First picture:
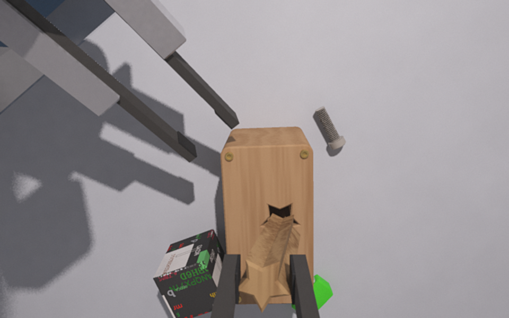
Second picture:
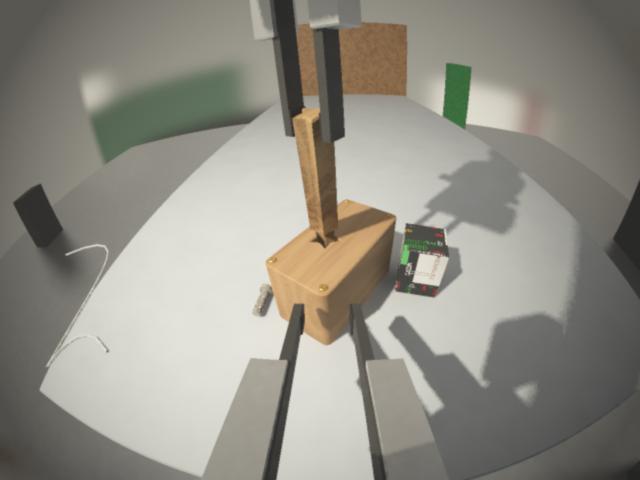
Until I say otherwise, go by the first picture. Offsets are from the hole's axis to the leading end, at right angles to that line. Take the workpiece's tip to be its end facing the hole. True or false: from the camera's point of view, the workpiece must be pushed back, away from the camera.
False
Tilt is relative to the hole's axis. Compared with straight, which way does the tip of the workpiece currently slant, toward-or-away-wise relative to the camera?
Away from the camera
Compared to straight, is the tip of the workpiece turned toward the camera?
No
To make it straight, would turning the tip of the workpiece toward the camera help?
Yes
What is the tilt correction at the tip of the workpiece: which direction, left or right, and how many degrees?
Left, 6°
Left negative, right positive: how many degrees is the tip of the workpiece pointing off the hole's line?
6°
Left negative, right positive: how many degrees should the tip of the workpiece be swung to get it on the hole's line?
-6°
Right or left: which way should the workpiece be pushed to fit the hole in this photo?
It should be pushed to the left.
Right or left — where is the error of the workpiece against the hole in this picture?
Right
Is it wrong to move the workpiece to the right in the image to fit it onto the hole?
Yes
